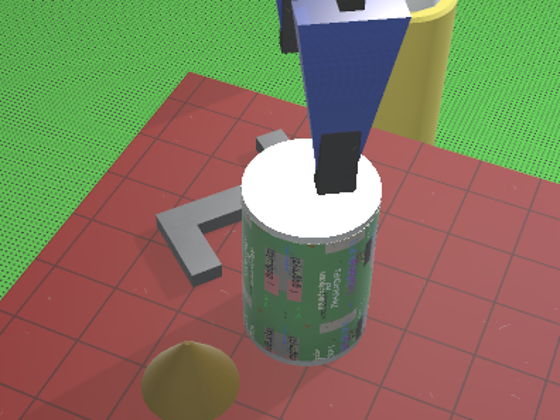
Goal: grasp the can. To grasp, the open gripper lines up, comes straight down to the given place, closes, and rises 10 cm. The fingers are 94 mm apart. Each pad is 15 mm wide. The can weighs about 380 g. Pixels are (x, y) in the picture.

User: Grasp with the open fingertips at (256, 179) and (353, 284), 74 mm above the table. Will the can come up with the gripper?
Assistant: Yes.
